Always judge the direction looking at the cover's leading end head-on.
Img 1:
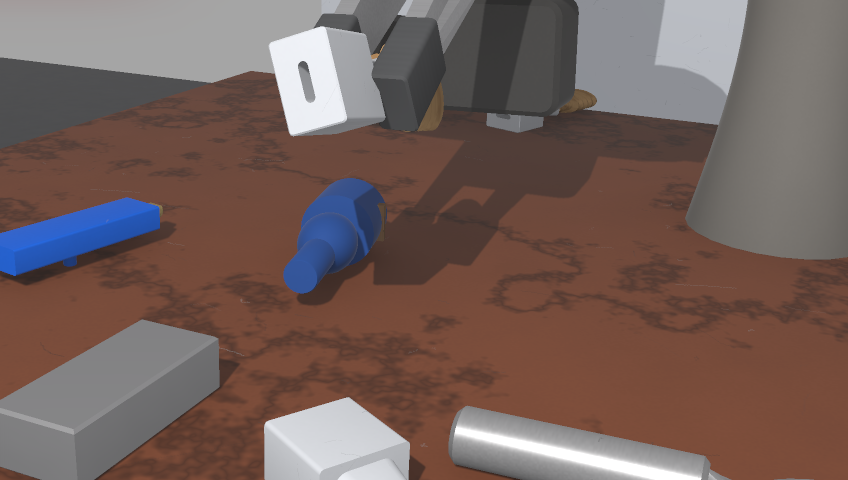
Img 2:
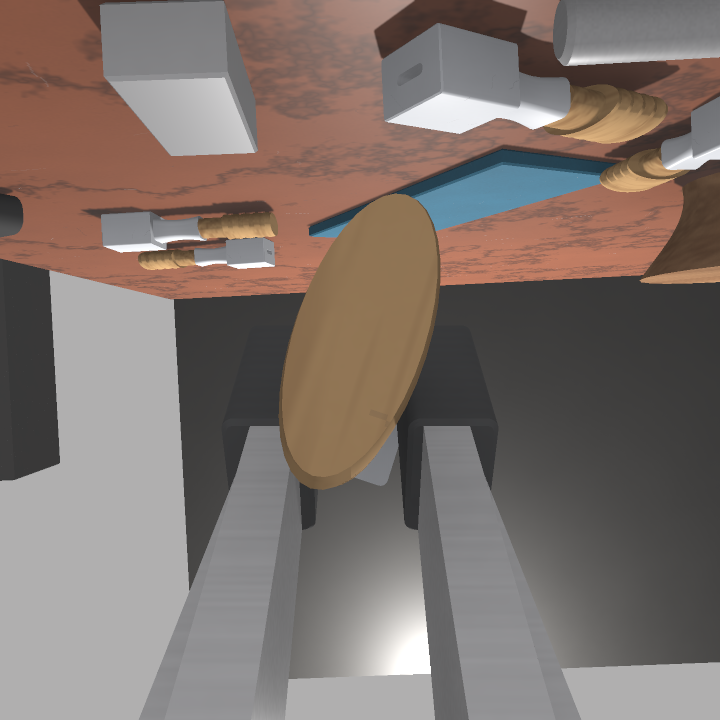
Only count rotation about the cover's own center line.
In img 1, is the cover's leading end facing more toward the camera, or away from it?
toward

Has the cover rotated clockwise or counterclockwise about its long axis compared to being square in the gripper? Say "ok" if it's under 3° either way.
counterclockwise
